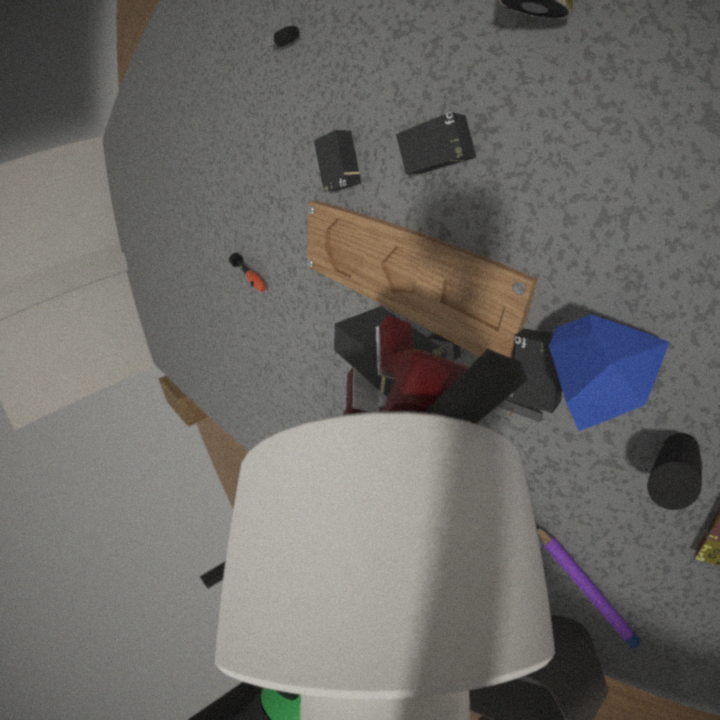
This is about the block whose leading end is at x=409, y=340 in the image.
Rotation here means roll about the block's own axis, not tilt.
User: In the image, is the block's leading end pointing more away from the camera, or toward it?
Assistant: away

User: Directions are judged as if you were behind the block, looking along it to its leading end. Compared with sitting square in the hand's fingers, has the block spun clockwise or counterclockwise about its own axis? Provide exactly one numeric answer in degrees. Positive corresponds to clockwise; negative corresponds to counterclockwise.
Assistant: -20

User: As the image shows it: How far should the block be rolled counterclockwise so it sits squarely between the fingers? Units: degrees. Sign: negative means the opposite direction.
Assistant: -20

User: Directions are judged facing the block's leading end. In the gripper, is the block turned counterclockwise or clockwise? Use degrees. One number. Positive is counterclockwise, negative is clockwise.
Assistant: -20

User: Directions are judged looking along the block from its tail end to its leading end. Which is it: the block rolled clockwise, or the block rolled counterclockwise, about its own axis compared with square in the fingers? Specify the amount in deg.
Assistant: counterclockwise, 20°
